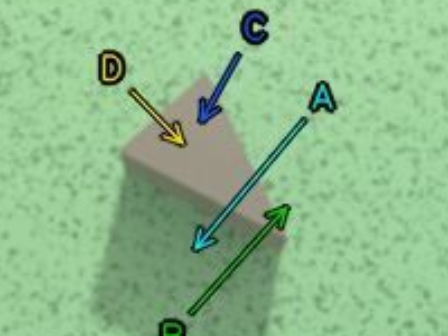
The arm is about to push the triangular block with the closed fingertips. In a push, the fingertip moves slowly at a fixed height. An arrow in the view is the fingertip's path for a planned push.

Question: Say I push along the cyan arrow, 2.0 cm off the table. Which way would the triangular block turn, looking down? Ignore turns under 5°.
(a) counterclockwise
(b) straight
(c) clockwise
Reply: c
